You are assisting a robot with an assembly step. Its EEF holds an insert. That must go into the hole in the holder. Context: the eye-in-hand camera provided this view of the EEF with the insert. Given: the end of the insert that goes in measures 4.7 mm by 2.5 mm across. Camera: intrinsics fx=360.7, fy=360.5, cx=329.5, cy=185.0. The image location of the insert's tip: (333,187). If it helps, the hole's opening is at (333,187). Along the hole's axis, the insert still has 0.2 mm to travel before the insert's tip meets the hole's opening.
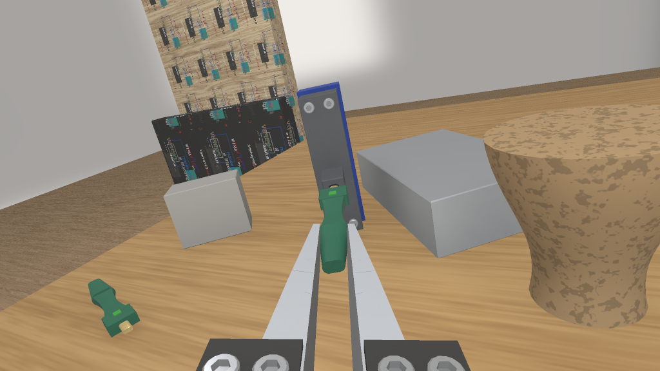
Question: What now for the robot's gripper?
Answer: It's lined up and straight, so guide it straight in.
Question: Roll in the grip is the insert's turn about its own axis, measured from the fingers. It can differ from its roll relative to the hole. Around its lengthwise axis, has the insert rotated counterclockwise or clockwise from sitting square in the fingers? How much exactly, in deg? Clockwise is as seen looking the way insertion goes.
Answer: Can't tell exactly from this view: probably between 11.0 deg clockwise and 18.0 deg counterclockwise. A closer look or another angle would help.
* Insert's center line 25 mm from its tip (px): (333,205)
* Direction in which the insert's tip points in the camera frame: [0.01, -0.33, 0.94]
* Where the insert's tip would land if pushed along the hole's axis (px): (333,187)
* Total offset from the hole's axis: 0.2 mm
